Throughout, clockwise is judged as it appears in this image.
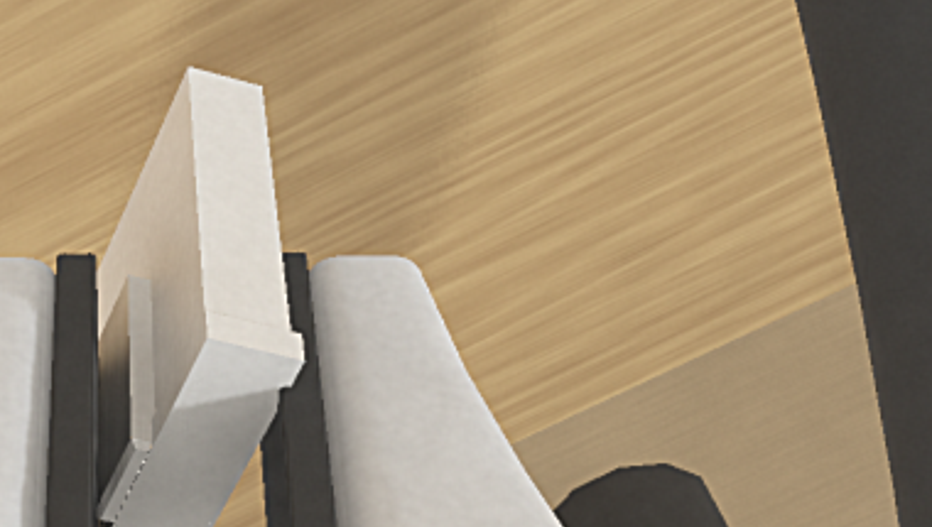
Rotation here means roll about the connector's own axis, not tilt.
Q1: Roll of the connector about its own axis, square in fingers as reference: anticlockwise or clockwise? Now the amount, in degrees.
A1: clockwise, 19 degrees
